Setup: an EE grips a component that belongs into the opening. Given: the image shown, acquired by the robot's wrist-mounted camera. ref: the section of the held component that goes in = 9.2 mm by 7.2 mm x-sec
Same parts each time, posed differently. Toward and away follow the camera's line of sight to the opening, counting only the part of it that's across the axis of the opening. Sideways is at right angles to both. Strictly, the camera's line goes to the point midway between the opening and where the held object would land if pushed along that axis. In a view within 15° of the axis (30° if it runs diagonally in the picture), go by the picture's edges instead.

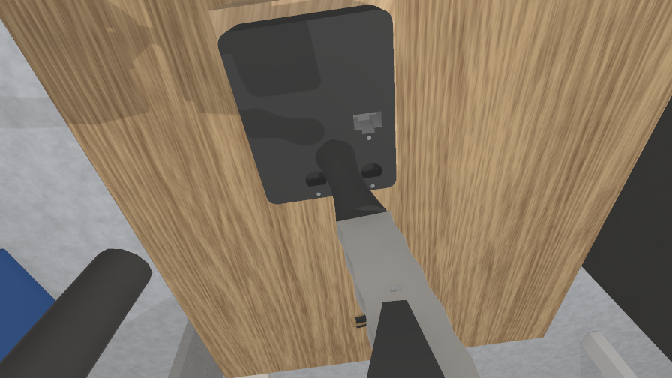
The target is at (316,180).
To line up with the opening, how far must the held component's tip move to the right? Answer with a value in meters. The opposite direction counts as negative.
-0.008

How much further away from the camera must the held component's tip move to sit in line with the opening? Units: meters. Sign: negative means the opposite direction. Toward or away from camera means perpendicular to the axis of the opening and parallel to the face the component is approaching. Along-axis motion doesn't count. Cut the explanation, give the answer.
0.024

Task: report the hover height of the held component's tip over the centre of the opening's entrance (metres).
0.014 m

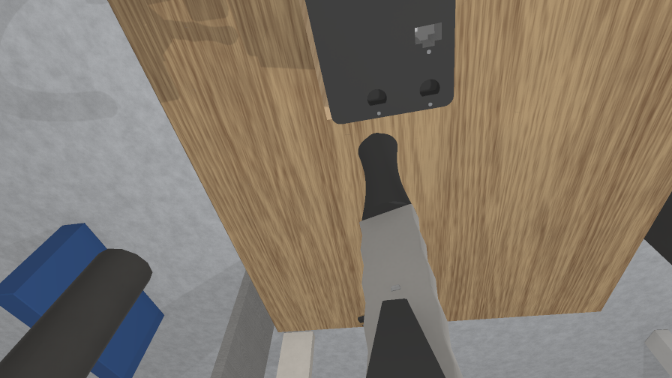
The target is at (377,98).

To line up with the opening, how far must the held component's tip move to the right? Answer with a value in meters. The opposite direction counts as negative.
0.004

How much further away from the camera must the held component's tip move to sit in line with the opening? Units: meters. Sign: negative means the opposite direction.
0.000

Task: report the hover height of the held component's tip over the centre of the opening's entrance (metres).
0.046 m

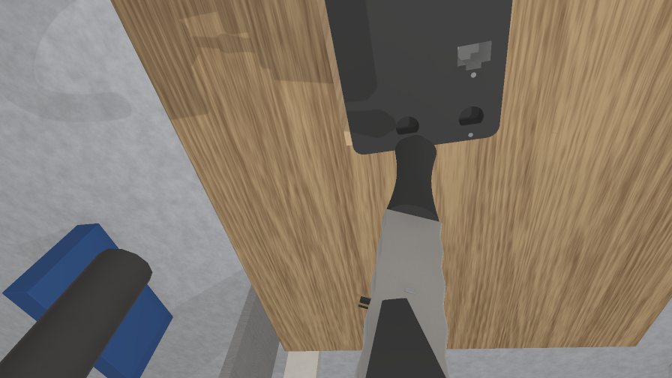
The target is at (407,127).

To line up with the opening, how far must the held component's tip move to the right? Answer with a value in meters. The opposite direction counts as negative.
-0.001

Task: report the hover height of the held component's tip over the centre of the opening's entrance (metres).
0.017 m

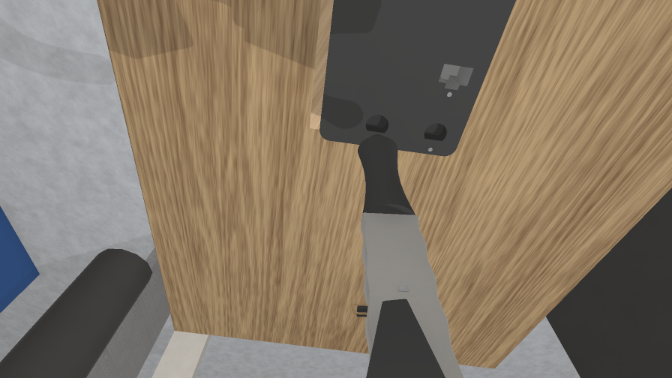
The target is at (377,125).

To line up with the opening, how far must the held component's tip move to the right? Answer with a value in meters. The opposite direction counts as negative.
0.001

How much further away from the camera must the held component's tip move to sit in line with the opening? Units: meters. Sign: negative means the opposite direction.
0.000

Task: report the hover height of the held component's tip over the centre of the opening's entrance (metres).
0.017 m

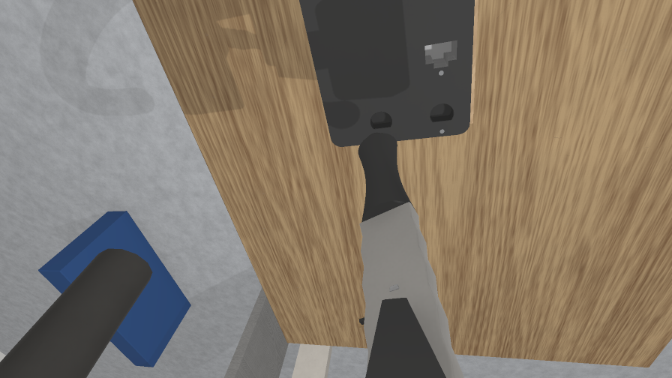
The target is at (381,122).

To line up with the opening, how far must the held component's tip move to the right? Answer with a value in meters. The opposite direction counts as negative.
0.001

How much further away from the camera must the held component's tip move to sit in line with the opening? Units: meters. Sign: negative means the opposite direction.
0.001

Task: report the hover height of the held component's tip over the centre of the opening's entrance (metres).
0.023 m
